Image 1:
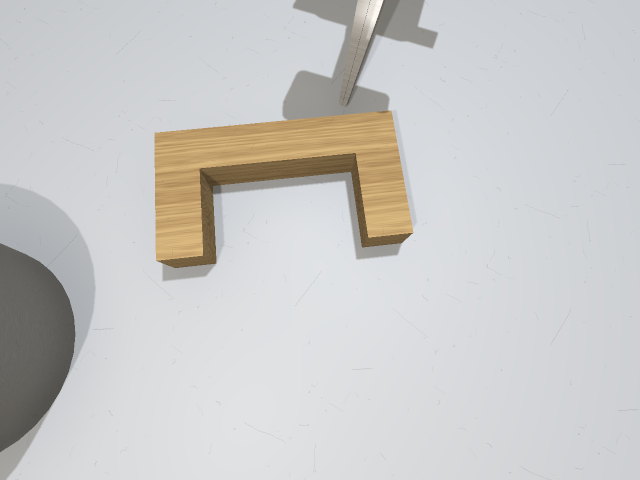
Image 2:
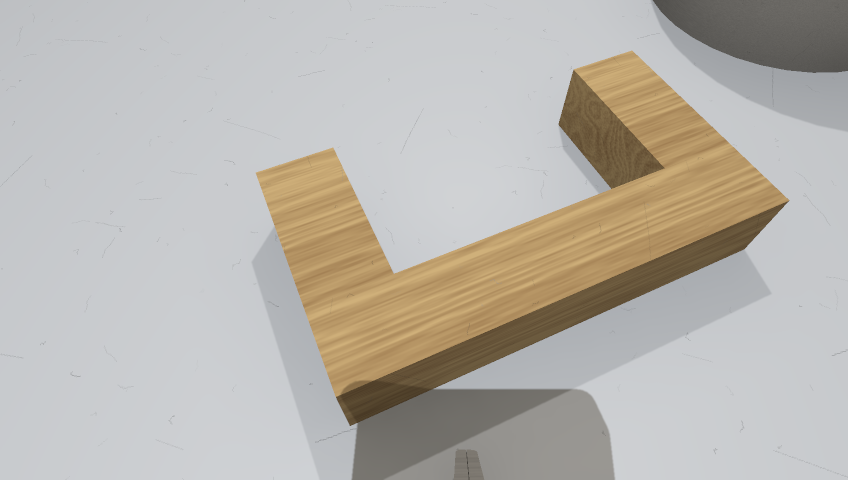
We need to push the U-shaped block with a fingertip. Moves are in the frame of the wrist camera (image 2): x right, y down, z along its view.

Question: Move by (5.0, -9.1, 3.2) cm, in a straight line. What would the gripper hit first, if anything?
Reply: The U-shaped block

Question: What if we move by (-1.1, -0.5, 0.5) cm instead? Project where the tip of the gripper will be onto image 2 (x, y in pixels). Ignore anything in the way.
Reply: (428, 435)

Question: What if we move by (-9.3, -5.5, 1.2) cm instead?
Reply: (164, 266)
